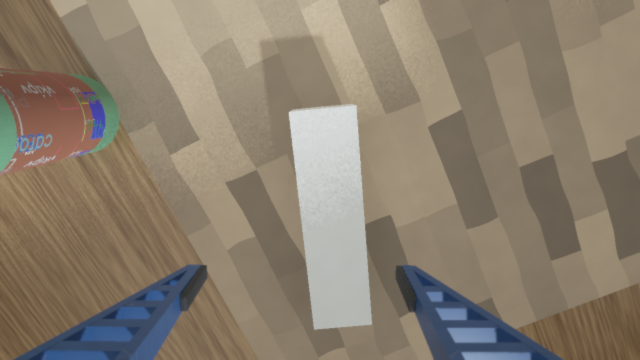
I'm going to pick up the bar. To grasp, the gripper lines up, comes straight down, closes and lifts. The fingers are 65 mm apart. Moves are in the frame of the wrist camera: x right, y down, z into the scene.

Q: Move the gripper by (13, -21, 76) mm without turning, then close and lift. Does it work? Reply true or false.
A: false

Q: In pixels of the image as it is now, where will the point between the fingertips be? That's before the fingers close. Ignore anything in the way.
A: (331, 199)

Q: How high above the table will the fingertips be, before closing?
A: 38 mm
